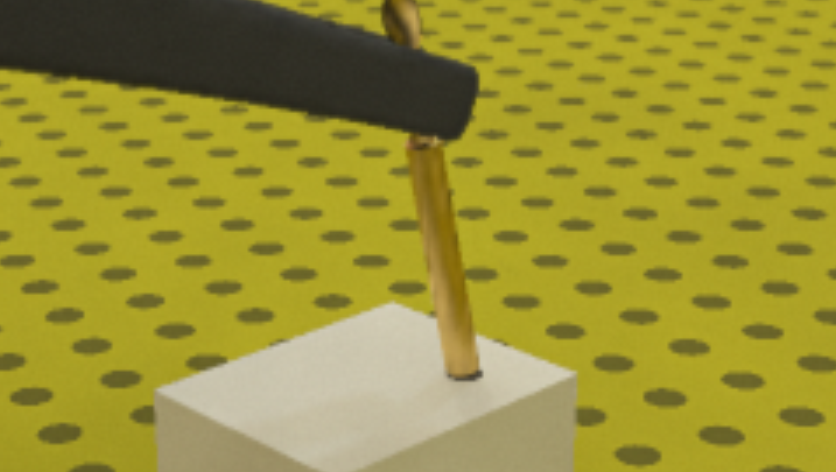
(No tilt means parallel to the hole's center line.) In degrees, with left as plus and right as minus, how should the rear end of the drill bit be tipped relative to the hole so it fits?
-10°

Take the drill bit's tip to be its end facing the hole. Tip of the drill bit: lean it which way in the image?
Left

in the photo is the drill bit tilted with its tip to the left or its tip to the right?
right

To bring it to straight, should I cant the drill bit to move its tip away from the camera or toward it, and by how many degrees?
Tip toward the camera, 7°

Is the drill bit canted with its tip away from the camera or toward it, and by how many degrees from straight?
Tip away from the camera, 7°
